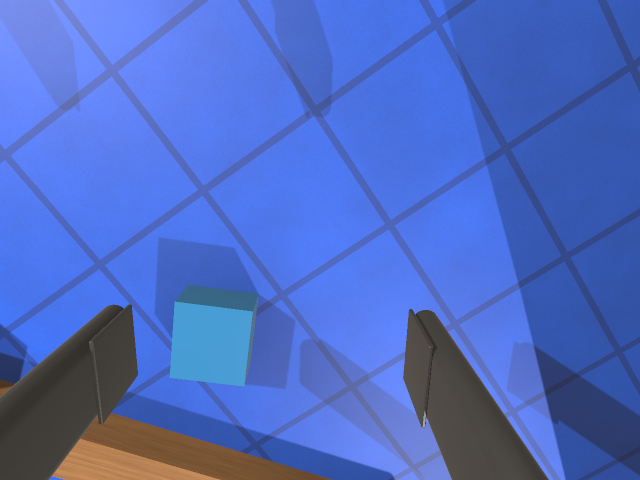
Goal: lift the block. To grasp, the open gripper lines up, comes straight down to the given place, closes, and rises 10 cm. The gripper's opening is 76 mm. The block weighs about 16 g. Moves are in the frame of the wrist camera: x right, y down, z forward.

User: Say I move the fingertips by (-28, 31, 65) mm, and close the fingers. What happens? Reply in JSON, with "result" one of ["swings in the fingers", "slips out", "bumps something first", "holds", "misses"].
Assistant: {"result": "holds"}

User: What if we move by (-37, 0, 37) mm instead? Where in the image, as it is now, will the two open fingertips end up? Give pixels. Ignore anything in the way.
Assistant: (79, 316) and (286, 319)

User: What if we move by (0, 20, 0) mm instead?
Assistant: (135, 413) and (405, 416)

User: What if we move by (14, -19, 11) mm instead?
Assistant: (196, 268) and (442, 272)

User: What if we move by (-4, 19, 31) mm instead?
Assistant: (163, 373) and (376, 376)

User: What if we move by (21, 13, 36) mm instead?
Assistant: (236, 352) and (442, 355)

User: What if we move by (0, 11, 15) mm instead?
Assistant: (156, 363) and (396, 366)
